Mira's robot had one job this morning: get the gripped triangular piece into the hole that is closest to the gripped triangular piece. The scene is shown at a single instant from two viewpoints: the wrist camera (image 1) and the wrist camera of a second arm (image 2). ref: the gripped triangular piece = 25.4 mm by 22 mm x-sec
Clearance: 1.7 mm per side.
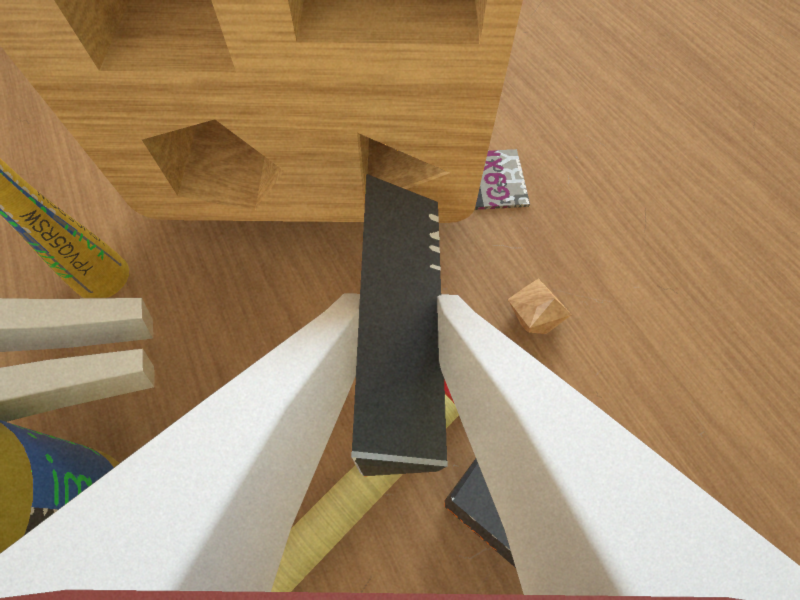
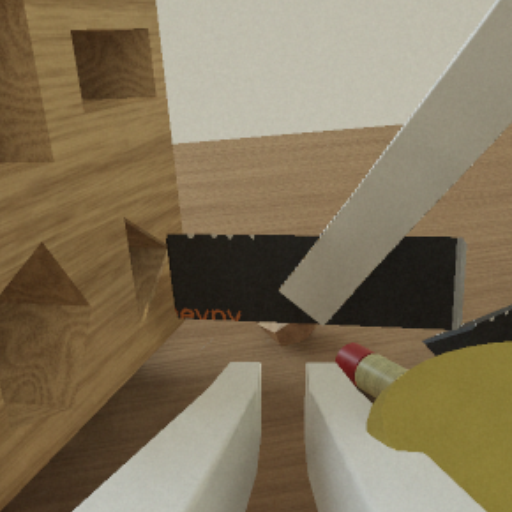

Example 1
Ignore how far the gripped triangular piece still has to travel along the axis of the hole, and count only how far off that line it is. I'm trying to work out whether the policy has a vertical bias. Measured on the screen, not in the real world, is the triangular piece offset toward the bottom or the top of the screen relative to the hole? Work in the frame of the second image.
Bottom
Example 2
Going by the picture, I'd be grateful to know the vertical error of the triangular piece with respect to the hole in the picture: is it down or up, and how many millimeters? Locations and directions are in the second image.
Down, 1 mm
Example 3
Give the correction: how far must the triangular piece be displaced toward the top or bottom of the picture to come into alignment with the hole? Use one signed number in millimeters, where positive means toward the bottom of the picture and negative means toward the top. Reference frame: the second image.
-1 mm
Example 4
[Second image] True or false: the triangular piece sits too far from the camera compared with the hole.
True
